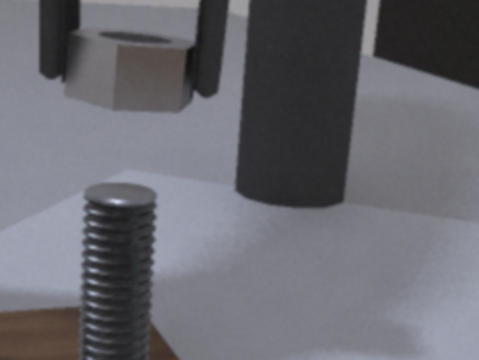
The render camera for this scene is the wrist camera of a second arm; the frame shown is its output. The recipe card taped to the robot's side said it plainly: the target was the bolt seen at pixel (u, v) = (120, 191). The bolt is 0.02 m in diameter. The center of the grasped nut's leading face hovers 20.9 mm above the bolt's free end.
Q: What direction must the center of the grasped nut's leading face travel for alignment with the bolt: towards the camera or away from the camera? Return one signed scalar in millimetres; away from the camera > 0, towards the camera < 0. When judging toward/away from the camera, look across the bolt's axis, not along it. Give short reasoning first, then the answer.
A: Leading end at [129, 99], bolt at [120, 191]
Gap along the axis ≈ 20.9 mm
Pushed straight on, it lands at [126, 173]
Its miss has a component of 18.3 px away from the camera
Scale that way ≈ 0.92 px/mm
Offset = 18.3 / 0.92 = 19.9 mm
So: -19.9

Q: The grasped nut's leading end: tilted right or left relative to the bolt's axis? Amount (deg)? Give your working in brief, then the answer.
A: Leading end at [129, 99]
10 mm back along its center line: [132, 63]
If it were straight, that would be at [131, 63]
The difference has a component of 1.6 px right
At about 3.67 px/mm, that's 1.6 / 3.67 = 0.4 mm
Its back end leans asin(0.4 / 10) = 2° that way, so its leading end points left
So: left, 2 degrees
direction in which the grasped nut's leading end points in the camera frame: [-0.11, 0.94, 0.31]
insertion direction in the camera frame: [-0.07, 0.95, 0.30]
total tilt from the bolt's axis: 3 degrees
